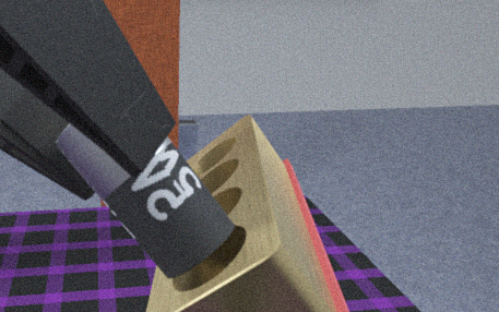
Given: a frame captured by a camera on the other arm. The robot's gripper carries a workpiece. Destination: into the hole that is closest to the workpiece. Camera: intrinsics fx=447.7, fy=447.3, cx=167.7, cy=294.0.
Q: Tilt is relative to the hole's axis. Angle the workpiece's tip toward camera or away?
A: away
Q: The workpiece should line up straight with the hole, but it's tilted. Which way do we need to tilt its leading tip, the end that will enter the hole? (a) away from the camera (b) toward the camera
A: a
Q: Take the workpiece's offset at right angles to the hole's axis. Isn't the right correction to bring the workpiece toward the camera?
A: Yes
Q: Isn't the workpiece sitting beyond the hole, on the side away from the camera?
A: Yes
